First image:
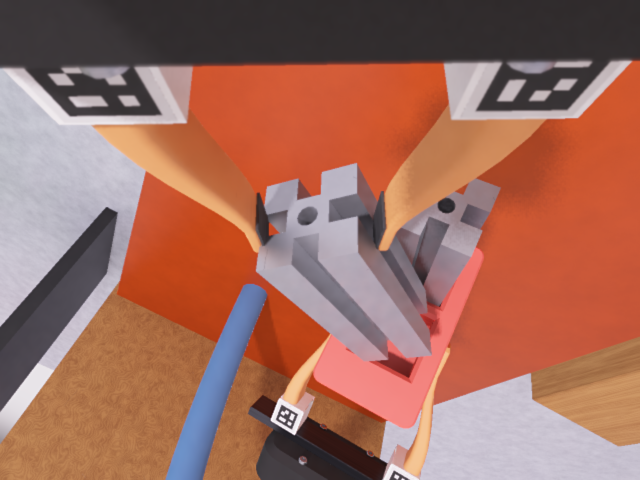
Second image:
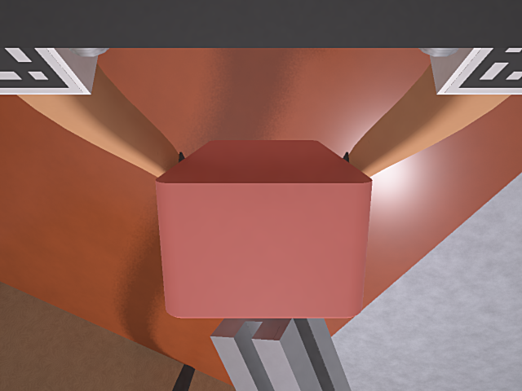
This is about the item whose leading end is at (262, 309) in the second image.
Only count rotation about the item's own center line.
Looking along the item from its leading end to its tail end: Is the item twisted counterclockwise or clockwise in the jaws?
counterclockwise
